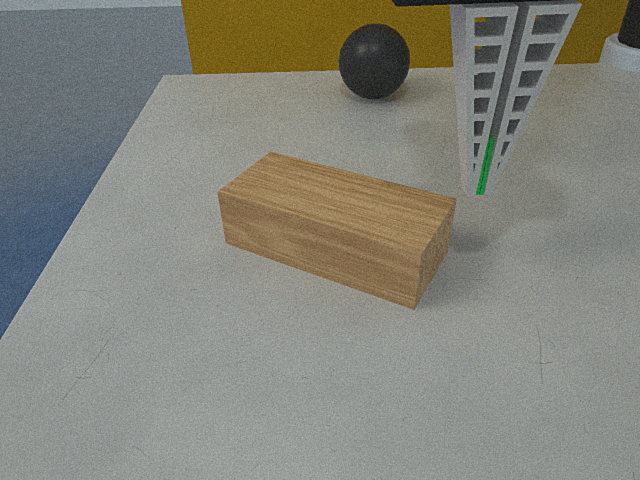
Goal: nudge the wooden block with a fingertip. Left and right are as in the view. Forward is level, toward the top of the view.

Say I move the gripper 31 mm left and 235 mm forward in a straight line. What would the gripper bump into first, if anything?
The ball
